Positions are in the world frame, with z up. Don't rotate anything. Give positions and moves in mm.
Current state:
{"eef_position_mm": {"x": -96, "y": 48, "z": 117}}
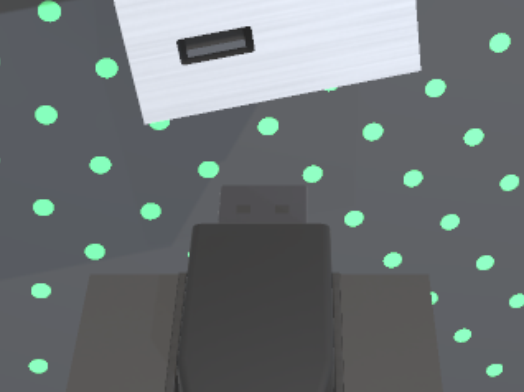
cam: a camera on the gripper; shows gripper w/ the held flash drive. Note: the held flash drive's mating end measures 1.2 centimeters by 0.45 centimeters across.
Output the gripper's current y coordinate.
48
